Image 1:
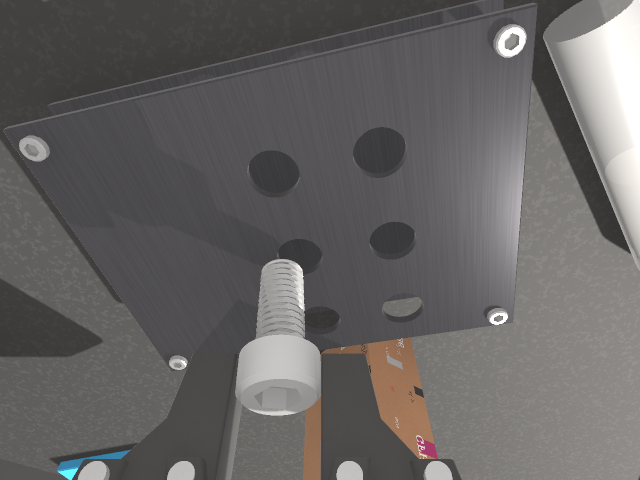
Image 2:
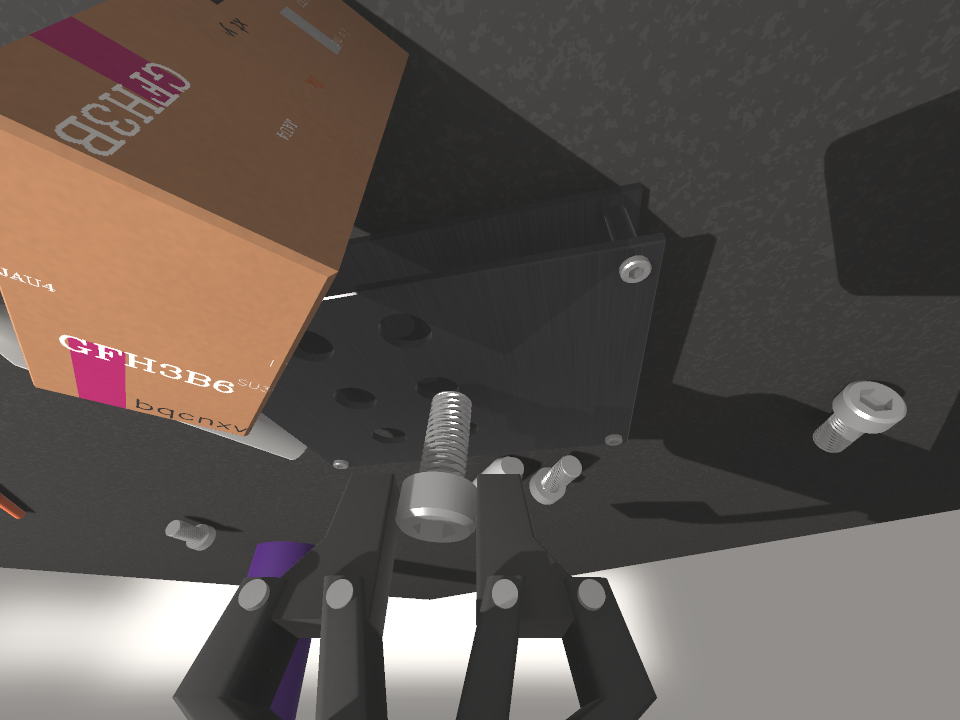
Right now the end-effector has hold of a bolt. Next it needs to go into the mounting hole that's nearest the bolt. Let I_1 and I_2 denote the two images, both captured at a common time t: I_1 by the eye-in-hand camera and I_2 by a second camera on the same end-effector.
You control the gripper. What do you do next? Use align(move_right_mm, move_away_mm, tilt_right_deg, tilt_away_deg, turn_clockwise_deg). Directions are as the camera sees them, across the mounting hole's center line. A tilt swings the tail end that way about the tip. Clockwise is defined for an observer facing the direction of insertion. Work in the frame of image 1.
align(4.5, -1.8, -4, -6, 0)
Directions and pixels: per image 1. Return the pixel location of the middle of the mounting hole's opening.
(299, 257)
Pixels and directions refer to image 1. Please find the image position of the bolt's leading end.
(282, 272)
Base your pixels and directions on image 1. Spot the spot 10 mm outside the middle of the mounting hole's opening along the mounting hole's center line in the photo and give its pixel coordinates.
(298, 280)
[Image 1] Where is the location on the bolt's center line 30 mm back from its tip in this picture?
(279, 371)
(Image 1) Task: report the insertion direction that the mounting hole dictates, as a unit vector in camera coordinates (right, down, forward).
[0.00, -0.58, 0.82]
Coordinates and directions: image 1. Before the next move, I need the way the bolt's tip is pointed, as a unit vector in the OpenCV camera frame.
[-0.06, -0.67, 0.74]
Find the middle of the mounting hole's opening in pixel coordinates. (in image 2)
(437, 389)
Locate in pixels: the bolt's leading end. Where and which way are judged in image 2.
(452, 402)
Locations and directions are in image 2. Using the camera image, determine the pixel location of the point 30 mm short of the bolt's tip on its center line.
(438, 502)
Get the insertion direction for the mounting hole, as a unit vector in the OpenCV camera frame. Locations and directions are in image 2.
[0.00, -0.80, 0.60]
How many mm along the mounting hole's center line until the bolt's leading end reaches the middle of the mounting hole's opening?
5 mm
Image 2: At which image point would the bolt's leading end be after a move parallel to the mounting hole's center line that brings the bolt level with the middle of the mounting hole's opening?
(452, 386)
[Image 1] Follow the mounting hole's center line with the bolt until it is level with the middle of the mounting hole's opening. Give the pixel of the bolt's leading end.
(283, 260)
